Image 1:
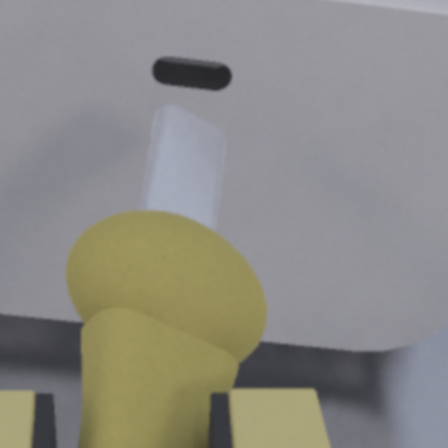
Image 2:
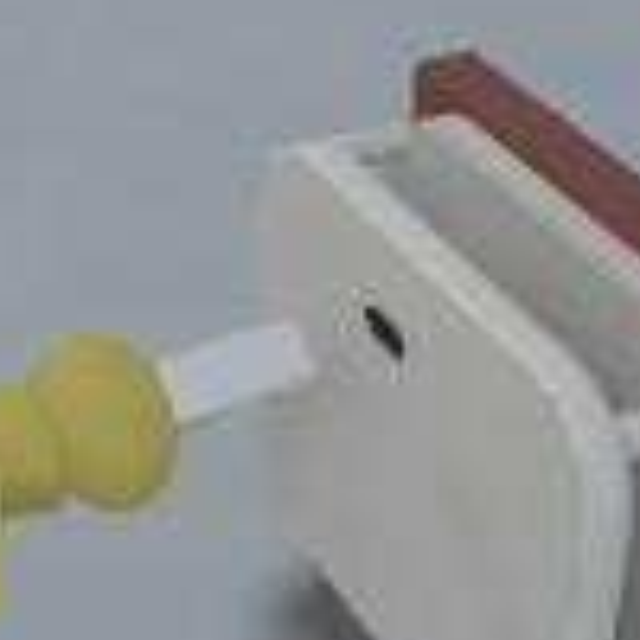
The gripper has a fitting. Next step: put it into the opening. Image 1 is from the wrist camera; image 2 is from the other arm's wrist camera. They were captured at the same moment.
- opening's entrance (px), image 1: [191, 73]
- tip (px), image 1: [190, 125]
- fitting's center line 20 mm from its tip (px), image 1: [174, 248]
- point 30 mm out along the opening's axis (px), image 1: [188, 224]
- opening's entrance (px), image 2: [385, 332]
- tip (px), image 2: [303, 351]
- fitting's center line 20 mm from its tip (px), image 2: [153, 402]
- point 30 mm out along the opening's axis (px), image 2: [164, 384]
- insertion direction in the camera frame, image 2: [0.93, -0.25, 0.27]
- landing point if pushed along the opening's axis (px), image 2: [385, 331]
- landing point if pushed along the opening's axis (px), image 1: [192, 73]
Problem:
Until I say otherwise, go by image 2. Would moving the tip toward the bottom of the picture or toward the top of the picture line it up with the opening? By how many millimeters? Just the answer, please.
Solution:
0.1 mm down
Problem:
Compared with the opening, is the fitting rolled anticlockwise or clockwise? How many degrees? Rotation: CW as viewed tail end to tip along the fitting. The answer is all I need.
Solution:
24.7° clockwise
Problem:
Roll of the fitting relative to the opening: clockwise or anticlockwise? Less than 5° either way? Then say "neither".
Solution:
clockwise
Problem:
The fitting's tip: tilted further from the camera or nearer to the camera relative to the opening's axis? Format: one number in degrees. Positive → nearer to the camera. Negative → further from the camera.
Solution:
8.0
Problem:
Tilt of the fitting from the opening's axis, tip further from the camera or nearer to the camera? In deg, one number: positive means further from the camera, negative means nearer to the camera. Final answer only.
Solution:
-8.0
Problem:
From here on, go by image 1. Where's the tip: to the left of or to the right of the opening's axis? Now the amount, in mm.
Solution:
0.0 mm
